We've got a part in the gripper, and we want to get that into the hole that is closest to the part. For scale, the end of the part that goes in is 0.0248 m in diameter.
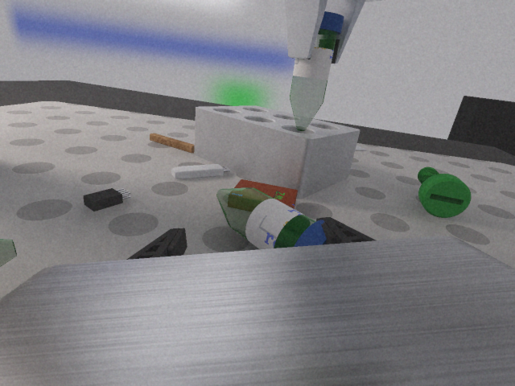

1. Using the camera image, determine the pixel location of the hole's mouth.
(298, 129)

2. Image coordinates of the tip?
(301, 130)

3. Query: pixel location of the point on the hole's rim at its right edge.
(315, 131)

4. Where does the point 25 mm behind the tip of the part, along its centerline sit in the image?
(307, 96)

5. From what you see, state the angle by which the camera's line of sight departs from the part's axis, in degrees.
80

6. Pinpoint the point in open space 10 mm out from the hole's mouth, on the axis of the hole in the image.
(301, 116)

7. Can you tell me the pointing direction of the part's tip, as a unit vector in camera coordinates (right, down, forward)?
[-0.11, 0.92, 0.38]

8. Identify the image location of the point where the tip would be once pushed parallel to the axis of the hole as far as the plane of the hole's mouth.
(300, 130)

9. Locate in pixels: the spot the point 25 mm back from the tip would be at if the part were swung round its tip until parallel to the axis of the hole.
(307, 96)

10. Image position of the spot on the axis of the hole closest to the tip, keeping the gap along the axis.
(298, 129)
